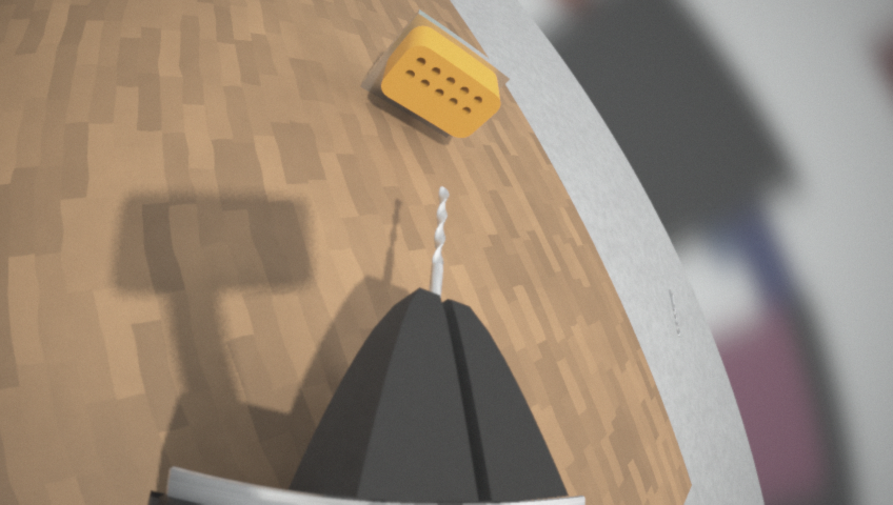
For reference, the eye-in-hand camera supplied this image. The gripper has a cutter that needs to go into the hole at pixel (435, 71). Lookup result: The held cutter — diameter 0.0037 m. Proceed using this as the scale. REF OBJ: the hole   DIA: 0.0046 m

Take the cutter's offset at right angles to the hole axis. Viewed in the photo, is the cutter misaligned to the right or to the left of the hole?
Right
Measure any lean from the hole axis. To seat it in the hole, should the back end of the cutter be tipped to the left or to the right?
right
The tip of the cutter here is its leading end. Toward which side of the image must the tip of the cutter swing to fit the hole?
Left
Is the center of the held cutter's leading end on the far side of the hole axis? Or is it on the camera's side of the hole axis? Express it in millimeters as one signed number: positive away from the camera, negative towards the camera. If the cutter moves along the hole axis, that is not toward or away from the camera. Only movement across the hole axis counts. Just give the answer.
4
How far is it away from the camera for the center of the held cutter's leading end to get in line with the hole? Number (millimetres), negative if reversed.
-4
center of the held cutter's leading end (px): (444,189)
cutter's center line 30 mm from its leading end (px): (437,263)
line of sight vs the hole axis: 30.2°
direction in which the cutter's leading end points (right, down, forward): [0.07, -0.83, 0.55]
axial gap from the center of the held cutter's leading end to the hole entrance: 72 mm
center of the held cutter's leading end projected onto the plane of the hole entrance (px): (447,80)
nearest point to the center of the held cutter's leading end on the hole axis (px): (428,179)
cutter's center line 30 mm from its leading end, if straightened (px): (442,262)
